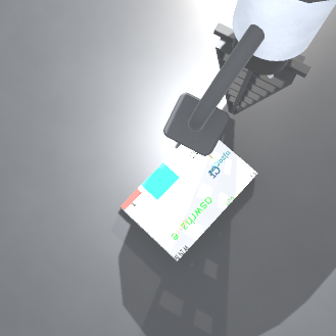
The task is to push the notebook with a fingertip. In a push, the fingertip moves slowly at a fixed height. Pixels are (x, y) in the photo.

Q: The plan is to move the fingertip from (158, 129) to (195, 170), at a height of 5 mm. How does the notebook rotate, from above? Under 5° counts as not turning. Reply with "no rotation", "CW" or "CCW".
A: CW
